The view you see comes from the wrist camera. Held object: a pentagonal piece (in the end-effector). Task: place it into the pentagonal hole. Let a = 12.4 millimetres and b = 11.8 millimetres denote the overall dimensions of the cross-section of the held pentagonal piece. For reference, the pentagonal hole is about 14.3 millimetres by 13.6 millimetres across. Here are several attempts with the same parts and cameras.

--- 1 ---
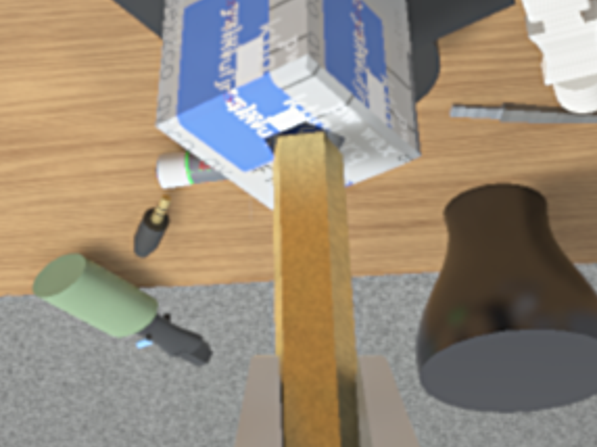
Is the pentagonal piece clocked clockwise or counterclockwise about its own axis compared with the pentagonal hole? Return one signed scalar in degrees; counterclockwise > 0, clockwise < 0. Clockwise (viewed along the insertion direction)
-26
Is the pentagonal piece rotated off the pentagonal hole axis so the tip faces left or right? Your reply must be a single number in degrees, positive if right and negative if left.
-1
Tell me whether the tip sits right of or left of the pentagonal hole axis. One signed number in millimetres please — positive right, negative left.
+0.2
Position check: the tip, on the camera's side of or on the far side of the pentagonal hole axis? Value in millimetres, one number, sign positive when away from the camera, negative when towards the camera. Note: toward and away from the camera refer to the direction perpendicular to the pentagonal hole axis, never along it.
0.0
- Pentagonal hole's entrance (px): [304, 145]
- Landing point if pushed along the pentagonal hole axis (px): [305, 145]
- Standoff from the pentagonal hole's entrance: 1.5 mm

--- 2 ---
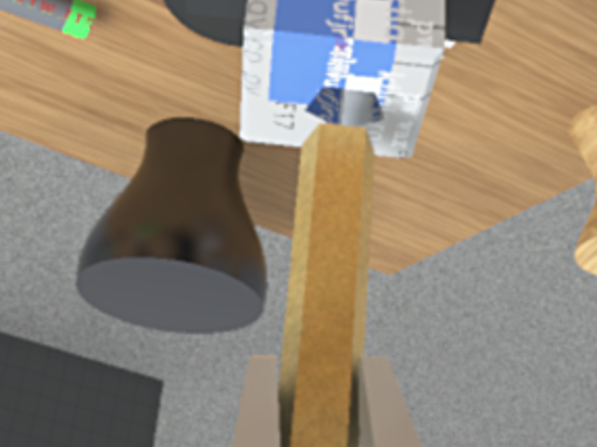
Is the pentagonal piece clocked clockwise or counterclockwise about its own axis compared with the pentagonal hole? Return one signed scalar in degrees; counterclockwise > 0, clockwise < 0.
0
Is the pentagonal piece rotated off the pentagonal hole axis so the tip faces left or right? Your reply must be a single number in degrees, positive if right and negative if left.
0
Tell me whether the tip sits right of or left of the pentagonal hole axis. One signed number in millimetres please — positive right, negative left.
-0.6
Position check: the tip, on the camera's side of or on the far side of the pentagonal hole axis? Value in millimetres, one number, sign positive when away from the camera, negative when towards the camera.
-0.3
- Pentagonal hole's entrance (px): [345, 107]
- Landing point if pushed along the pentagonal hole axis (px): [342, 106]
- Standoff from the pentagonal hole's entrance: 7.0 mm

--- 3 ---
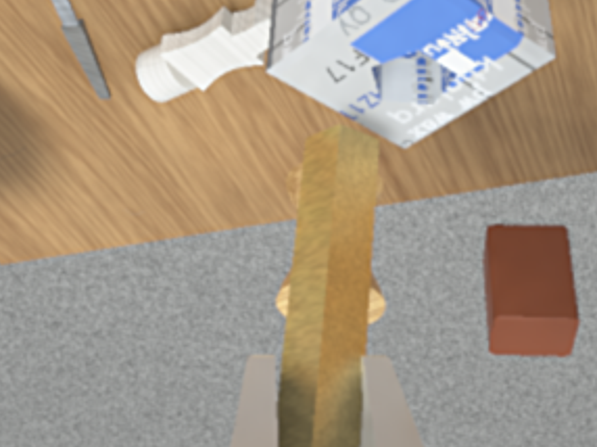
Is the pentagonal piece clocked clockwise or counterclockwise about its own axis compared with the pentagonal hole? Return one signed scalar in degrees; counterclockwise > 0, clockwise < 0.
+10
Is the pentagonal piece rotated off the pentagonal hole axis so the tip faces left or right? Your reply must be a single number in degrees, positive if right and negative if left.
+3
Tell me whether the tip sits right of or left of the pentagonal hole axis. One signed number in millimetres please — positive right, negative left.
-11.5
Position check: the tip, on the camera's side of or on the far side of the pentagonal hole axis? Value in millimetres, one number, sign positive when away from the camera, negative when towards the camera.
+10.2
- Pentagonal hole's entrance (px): [412, 79]
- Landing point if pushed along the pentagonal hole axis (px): [343, 116]
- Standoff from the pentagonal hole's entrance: 6.1 mm

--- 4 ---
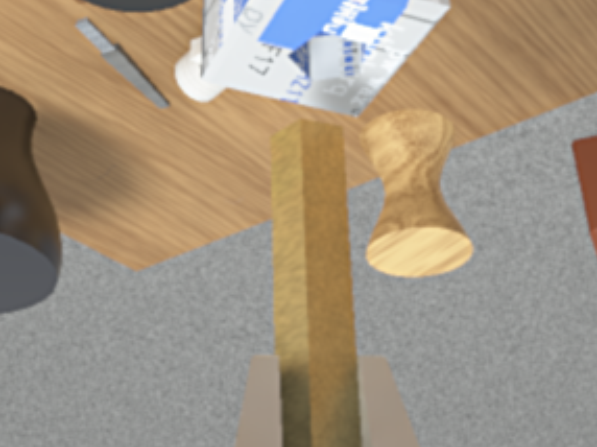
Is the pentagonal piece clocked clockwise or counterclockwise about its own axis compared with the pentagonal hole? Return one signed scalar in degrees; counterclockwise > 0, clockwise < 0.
+1
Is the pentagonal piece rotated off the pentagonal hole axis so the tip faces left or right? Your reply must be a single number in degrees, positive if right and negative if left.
0
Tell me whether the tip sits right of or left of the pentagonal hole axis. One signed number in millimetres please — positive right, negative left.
-4.0
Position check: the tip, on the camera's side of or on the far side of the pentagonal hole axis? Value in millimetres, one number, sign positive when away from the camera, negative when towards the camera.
+1.6
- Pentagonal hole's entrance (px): [329, 57]
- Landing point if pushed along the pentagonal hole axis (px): [306, 64]
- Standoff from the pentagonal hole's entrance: 15.4 mm

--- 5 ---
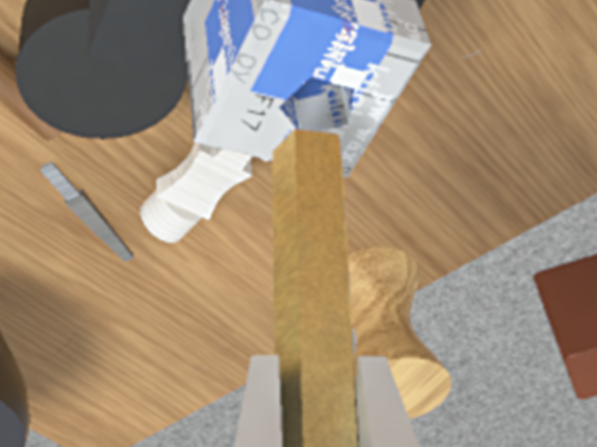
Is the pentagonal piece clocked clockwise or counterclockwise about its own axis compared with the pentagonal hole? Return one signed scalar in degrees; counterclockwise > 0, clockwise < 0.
+13
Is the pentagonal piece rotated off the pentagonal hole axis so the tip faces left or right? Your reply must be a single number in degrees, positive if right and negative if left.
+8
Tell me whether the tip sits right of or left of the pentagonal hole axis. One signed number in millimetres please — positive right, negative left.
-3.1
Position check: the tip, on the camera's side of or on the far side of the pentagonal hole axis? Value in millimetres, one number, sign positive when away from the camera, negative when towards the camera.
-3.0
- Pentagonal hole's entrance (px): [319, 106]
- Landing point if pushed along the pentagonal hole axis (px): [300, 98]
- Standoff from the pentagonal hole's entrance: 13.2 mm

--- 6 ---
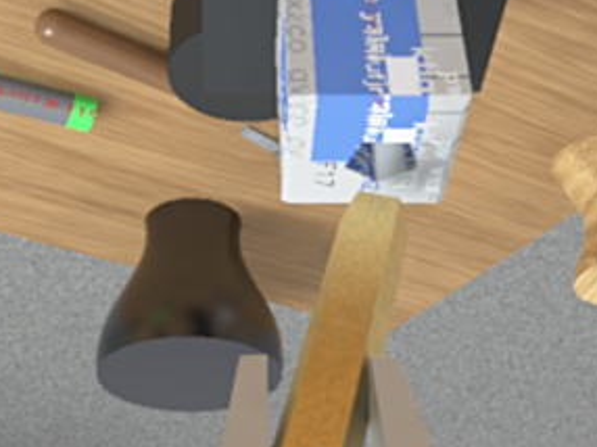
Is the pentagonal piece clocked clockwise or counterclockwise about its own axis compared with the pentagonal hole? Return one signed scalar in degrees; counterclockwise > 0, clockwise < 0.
+1
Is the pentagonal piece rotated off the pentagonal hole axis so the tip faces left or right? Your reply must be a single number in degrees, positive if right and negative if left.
+12
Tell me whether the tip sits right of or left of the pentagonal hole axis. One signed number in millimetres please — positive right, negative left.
-2.3
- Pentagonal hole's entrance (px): [382, 160]
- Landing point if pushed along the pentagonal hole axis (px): [370, 160]
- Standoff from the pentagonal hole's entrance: 12.3 mm

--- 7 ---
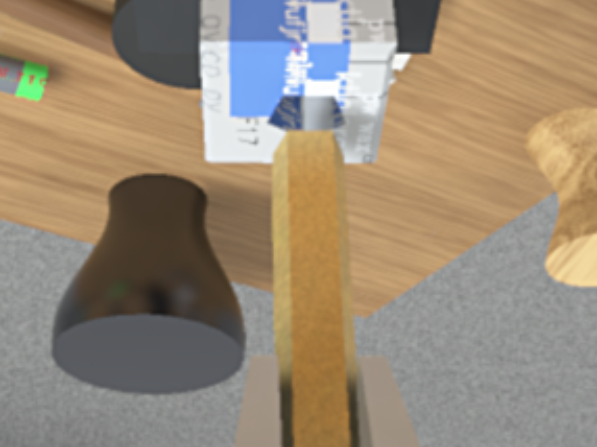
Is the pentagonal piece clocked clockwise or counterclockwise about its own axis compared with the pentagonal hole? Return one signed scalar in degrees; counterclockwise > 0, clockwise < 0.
0
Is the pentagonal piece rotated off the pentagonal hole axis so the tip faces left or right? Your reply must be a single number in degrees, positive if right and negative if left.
0
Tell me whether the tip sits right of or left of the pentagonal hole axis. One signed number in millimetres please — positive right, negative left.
0.0
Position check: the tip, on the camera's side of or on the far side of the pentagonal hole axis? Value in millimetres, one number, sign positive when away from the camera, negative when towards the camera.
0.0
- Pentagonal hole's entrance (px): [307, 115]
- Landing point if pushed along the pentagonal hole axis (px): [307, 115]
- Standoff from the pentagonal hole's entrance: 7.0 mm

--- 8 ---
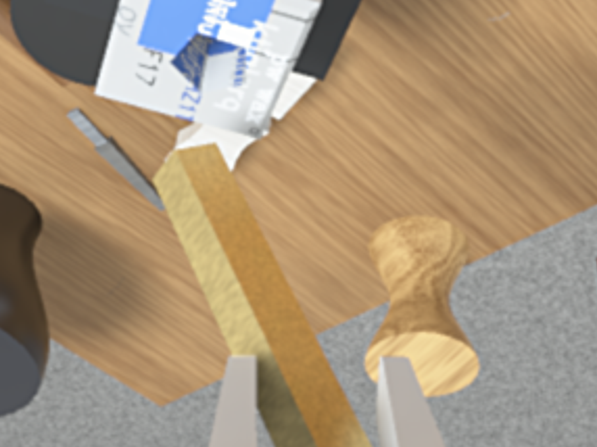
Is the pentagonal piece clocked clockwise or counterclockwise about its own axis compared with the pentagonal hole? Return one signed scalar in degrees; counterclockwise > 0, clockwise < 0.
+1
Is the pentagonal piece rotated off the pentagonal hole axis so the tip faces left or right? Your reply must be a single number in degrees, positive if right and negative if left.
-30
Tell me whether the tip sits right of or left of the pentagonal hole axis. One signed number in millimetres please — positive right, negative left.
-0.8
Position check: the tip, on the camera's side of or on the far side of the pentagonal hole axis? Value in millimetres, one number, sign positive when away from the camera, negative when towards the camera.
+8.8
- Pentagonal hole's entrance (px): [211, 64]
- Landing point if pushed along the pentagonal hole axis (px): [200, 98]
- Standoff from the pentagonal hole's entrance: 16.5 mm
